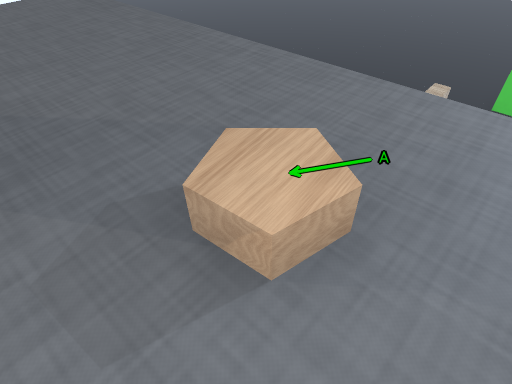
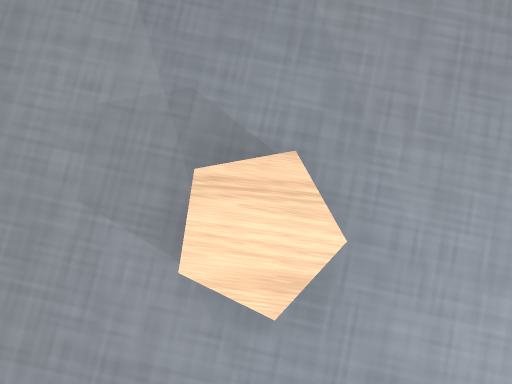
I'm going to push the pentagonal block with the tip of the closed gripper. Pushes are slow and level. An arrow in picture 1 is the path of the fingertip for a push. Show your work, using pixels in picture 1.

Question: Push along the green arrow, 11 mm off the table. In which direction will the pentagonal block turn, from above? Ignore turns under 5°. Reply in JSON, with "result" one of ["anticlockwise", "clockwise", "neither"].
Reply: Center of mass: (271, 190)
Path: (370, 159) to (291, 172)
Looking along the push, its line passes 18 mm right of the center of mass.
Pushing on the right turns it counterclockwise.
Answer: {"result": "anticlockwise"}
